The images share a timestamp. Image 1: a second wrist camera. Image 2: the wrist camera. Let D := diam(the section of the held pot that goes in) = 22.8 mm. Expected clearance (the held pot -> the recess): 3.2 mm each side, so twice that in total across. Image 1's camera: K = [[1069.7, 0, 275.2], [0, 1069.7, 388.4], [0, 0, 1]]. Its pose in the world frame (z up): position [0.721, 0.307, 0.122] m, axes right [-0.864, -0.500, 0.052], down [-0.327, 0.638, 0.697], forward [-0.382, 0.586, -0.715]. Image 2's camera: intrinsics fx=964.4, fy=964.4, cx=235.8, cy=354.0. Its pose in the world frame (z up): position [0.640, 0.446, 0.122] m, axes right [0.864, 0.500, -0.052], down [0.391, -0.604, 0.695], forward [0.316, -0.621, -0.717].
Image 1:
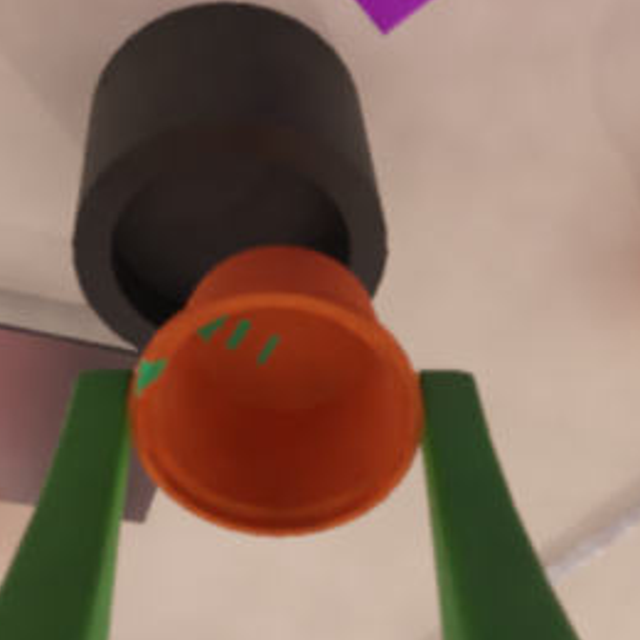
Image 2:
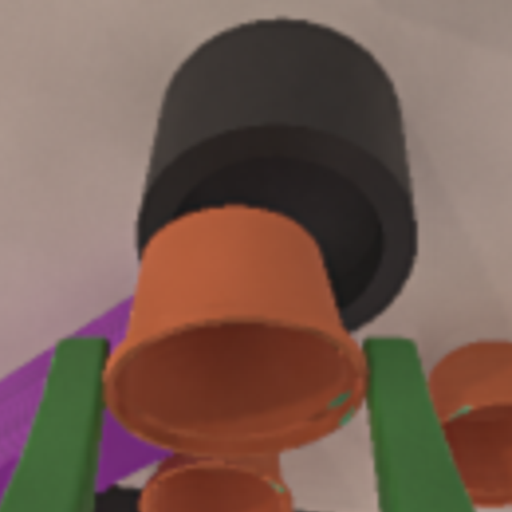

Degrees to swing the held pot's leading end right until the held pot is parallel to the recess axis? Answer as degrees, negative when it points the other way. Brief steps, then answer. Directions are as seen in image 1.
Leading end at x=280, y=333
10 mm back along its center line: x=278, y=379
If it were straight, that would be at x=285, y=393
The difference has a component of 7.1 px left
At about 9.02 px/mm, that's 7.1 / 9.02 = 0.8 mm
Its tail end leans asin(0.8 / 10) = 5° that way, so its leading end points right
Answer: -5

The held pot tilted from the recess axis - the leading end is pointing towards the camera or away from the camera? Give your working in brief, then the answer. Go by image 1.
Leading end at x=280, y=333
10 mm back along its center line: x=278, y=379
If it were straight, that would be at x=285, y=393
The difference has a component of 13.1 px towards the camera
At about 6.47 px/mm, that's 13.1 / 6.47 = 2.0 mm
Its tail end leans asin(2.0 / 10) = 12° that way, so its leading end points away from the camera
Answer: Away

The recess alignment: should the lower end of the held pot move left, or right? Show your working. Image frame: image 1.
Leading end at x=280, y=333, recess at x=231, y=258
Gap along the axis ≈ 9.6 mm
Pushed straight in, it lands at x=276, y=282
Its miss has a component of 43.7 px right
Scale that way ≈ 8.12 px/mm
Offset = 43.7 / 8.12 = 5.4 mm
Answer: Left

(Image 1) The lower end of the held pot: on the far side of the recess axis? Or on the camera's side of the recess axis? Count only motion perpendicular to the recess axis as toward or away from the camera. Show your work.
Image 1: leading end at x=280, y=333, recess at x=231, y=258
Image 2: leading end at x=231, y=269, recess at x=275, y=248
Let g be the gap along the axis, d the offset away from image 1's camera, and s the offset to the right in image 1
s ≈ 5.4 mm
In image 1 it looks 9.0 mm out along the axis: 0.61 g + 0.79 d - 0.03 s = 9.0
In image 2 it looks 2.8 mm out along the axis: 0.61 g - 0.79 d + 0.03 s = 2.8
Solving: g = 9.7 mm, d = 4.1 mm
Answer: Far side
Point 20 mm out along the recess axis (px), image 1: x=235, y=371
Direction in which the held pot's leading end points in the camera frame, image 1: [0.04, -0.54, 0.84]
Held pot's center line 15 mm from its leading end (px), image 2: x=235, y=367
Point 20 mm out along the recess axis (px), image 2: x=272, y=349
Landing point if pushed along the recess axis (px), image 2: x=235, y=224

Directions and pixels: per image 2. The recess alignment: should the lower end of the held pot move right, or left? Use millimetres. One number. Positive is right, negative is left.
5.6
